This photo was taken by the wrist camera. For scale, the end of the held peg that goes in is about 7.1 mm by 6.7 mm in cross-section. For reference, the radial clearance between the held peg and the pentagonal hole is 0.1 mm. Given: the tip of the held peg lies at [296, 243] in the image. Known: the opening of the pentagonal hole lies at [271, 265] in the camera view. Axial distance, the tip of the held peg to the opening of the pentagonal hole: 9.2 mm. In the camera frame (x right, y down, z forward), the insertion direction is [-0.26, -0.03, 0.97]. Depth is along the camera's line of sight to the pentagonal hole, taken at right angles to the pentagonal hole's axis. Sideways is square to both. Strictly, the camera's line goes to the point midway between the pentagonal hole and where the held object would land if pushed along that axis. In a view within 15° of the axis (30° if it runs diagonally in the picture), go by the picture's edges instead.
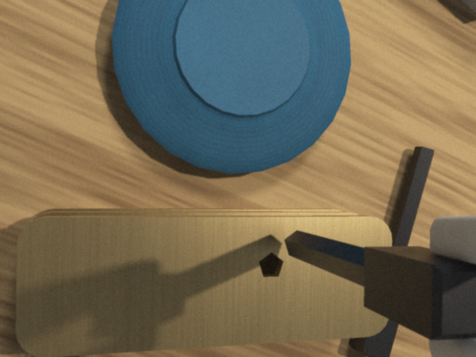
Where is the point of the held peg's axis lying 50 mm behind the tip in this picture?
[384, 273]

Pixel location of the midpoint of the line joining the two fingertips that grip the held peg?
[441, 286]

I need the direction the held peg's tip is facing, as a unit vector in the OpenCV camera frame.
[-0.21, 0.01, 0.98]

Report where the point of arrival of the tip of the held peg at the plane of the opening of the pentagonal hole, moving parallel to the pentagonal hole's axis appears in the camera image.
[285, 239]

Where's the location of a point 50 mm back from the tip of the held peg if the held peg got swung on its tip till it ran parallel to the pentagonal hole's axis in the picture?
[395, 283]

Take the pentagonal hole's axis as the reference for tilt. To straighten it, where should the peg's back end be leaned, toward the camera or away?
It should be leaned away from the camera.

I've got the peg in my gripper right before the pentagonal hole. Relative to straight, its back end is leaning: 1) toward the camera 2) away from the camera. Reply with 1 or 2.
1

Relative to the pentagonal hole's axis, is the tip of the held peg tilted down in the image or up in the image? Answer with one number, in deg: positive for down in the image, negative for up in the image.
+1
